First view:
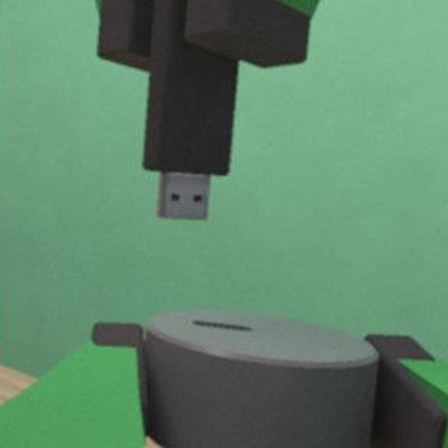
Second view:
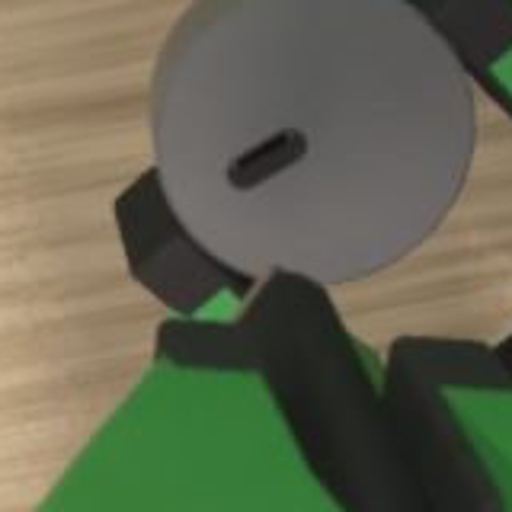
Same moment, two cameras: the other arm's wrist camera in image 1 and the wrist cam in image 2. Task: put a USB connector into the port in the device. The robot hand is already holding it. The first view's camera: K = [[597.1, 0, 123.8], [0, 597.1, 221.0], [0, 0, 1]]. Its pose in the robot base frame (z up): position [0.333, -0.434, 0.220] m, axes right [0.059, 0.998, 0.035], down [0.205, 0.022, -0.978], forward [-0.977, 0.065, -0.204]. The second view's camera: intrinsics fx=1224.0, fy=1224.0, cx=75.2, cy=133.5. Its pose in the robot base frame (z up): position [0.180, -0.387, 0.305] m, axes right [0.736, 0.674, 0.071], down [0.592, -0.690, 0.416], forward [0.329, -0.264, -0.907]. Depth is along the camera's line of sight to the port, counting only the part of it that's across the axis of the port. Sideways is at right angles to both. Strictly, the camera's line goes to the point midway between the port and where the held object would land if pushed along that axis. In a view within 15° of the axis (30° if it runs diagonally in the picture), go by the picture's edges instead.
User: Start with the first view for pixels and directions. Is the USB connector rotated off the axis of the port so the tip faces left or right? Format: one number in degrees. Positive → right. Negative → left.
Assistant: +0.3

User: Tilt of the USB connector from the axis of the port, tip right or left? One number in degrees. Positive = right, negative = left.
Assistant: +0.3

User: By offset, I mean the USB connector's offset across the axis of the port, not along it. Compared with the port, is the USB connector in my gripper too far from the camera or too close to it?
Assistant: It's too close to the camera.

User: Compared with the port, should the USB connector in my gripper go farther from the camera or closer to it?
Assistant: It should go farther from the camera.

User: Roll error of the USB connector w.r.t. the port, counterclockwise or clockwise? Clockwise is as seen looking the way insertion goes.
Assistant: Counterclockwise

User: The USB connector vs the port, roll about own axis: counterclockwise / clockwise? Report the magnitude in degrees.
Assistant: Counterclockwise, 25.6°

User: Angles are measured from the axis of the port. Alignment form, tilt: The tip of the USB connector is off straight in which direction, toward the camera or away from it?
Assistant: The tip is off straight by 4.2° away from the camera.

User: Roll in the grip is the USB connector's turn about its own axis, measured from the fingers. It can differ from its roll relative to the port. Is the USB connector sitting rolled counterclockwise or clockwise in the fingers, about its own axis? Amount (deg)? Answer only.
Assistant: Clockwise, 27.2°
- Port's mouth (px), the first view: (221, 326)
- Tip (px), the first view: (181, 218)
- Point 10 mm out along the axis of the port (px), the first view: (227, 265)
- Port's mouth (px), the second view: (266, 159)
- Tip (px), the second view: (257, 297)
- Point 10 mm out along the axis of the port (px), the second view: (279, 187)
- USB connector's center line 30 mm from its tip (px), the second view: (322, 472)
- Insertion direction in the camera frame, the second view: [0.01, -0.27, 0.96]
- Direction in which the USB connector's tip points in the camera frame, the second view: [-0.03, -0.33, 0.94]
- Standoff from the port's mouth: 17 mm
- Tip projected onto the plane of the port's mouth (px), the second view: (238, 238)
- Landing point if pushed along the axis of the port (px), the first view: (172, 327)
